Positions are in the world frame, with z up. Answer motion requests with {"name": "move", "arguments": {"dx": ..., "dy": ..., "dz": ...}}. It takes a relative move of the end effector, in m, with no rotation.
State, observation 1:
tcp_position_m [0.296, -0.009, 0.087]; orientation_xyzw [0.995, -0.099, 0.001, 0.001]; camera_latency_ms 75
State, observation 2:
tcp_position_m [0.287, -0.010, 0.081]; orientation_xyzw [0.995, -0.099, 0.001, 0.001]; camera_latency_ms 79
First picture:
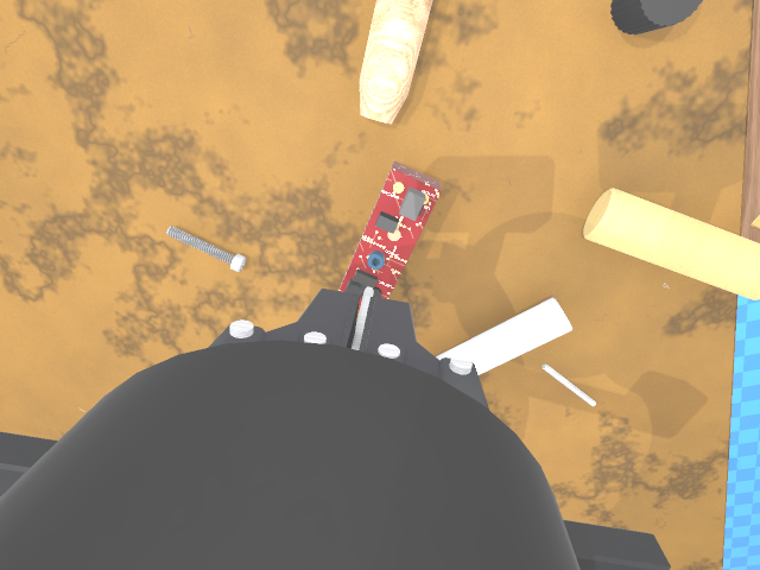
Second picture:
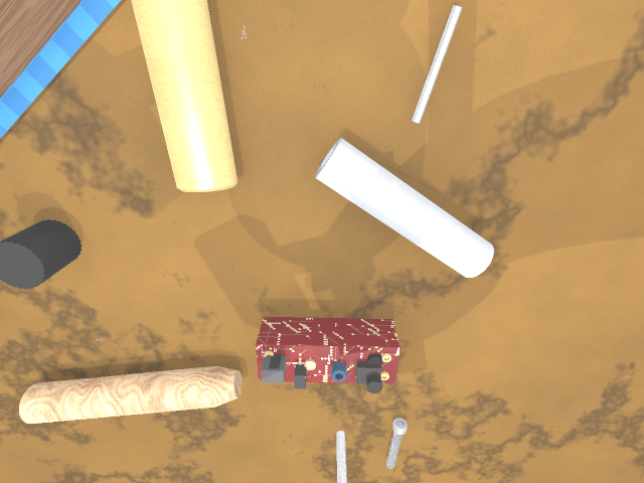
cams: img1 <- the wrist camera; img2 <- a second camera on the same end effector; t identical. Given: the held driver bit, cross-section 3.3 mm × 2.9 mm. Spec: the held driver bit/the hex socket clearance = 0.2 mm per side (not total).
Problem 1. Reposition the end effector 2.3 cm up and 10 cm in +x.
{"name": "move", "arguments": {"dx": 0.100, "dy": 0.000, "dz": 0.023}}

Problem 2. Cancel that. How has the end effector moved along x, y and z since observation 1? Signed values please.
[-0.009, -0.001, -0.006]
